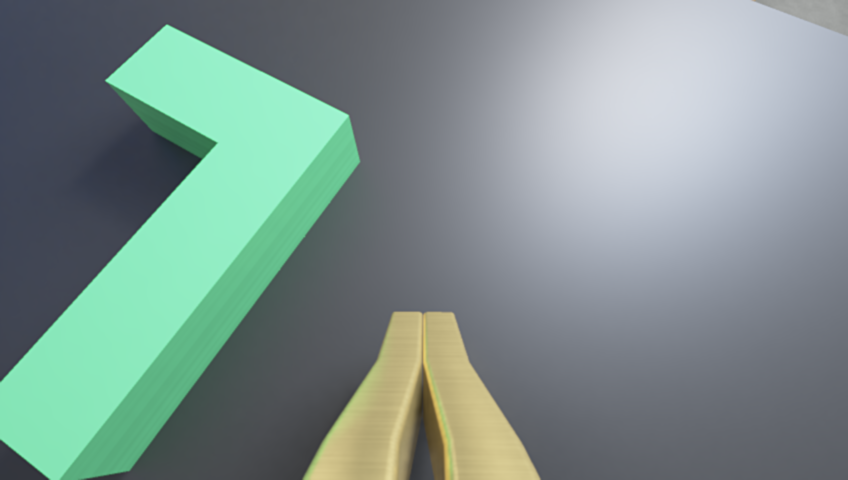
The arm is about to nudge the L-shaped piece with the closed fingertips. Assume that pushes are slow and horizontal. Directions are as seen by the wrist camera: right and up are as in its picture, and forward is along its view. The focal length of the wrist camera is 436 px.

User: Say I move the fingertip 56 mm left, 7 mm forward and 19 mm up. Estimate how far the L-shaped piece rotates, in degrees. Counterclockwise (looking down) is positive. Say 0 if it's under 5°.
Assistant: -18

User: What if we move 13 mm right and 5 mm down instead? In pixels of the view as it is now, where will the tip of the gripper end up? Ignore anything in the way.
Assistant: (476, 361)

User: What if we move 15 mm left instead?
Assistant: (360, 341)
